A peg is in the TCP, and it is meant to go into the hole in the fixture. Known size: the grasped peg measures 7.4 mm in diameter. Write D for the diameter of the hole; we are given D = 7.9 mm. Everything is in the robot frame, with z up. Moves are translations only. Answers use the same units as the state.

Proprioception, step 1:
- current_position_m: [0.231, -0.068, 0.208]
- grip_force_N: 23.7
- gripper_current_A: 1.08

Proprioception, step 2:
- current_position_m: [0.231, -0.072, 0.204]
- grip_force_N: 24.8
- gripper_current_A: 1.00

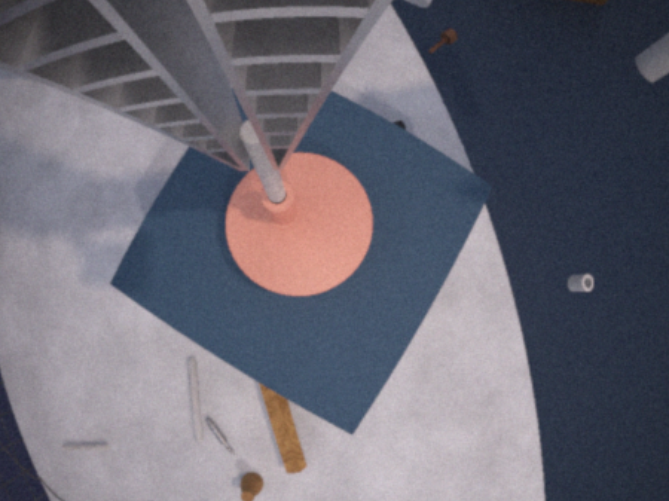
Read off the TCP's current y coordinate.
-0.072
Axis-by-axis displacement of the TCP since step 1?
[0.000, -0.004, -0.004]
